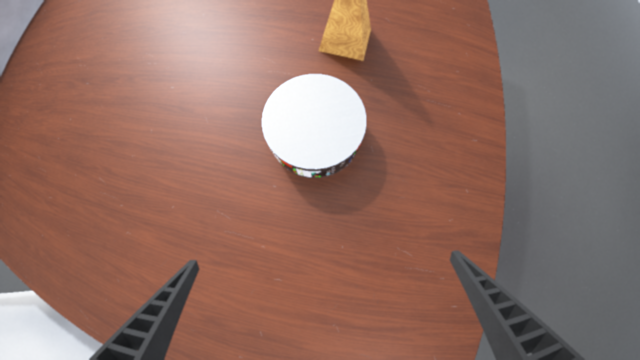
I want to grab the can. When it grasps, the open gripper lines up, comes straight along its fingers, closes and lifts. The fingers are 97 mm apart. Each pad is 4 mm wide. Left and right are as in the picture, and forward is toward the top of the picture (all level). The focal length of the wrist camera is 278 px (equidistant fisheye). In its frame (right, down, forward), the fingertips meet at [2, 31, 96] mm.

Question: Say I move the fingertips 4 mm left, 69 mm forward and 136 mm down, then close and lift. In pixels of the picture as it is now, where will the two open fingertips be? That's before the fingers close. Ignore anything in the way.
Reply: [264, 170] and [373, 166]

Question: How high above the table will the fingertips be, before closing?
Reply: 5 mm

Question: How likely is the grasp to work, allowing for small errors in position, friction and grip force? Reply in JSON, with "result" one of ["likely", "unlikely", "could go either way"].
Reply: {"result": "unlikely"}

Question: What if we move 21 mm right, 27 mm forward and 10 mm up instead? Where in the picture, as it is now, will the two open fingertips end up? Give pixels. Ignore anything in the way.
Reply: [241, 191] and [503, 180]

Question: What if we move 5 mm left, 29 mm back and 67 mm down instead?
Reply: [237, 298] and [394, 294]

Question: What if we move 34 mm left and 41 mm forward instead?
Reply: [138, 163] and [363, 151]

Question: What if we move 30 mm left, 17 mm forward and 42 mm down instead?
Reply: [184, 223] and [360, 220]
